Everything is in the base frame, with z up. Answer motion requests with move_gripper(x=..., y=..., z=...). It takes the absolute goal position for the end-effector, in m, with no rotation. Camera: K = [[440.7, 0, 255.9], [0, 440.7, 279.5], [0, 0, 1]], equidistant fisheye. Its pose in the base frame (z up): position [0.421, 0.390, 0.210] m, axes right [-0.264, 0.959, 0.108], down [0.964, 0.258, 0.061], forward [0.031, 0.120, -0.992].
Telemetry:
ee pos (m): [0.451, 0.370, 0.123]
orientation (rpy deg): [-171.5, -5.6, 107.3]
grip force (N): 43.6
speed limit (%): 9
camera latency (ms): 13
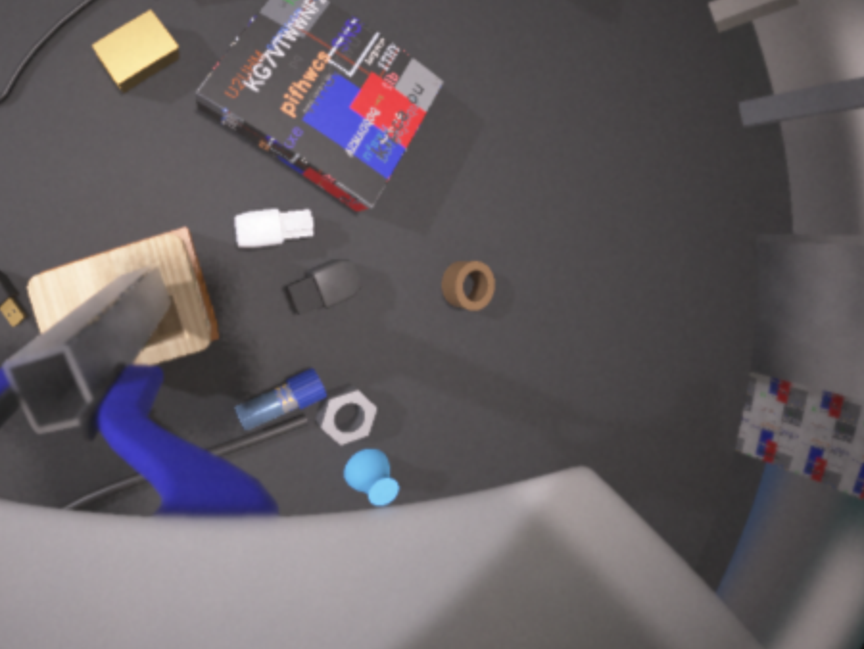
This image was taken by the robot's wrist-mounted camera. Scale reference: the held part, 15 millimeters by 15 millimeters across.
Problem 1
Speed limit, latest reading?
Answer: 9%

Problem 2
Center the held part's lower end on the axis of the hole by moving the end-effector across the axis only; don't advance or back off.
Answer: move_gripper(x=0.462, y=0.377, z=0.123)
